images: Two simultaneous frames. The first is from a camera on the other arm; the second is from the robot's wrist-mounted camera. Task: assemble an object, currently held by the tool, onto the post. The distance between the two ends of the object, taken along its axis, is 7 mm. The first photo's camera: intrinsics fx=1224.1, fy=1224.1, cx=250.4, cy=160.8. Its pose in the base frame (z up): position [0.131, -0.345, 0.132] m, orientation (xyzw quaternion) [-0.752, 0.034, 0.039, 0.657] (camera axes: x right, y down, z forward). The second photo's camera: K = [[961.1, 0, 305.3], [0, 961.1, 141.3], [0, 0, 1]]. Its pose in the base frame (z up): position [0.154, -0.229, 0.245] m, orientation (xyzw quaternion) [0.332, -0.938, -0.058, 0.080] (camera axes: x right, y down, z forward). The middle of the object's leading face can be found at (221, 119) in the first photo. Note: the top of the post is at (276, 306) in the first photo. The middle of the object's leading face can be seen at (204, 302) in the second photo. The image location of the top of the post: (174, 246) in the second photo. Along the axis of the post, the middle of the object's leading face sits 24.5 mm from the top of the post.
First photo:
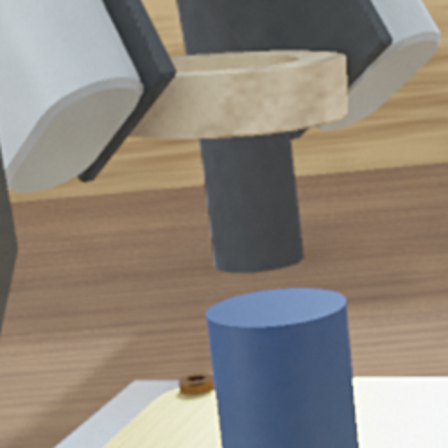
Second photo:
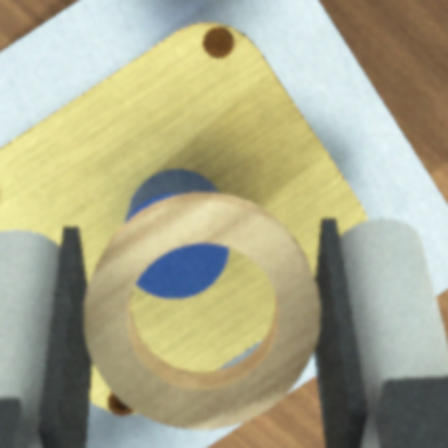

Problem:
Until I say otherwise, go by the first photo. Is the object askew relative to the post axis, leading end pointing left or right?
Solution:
left
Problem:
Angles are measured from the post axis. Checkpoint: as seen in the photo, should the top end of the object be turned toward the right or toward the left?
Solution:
left
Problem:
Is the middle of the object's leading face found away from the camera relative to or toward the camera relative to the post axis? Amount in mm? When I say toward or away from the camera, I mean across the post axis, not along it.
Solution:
toward, 1.8 mm
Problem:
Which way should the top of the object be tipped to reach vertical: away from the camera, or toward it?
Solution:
away
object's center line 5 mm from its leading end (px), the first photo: (219, 79)
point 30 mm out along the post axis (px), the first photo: (251, 70)
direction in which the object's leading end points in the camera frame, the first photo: [0.06, 0.99, 0.16]
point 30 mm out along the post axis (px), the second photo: (169, 308)
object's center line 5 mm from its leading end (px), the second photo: (203, 312)
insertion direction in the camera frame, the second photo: [-0.11, -0.16, 0.98]
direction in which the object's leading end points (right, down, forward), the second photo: [-0.09, -0.11, 0.99]
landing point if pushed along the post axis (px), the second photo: (202, 253)
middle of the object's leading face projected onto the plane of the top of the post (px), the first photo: (242, 314)
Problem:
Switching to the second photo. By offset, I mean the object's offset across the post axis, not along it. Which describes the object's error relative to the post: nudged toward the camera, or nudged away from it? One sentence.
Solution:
It's nudged away from the camera.
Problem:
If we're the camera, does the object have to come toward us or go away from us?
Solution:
toward us
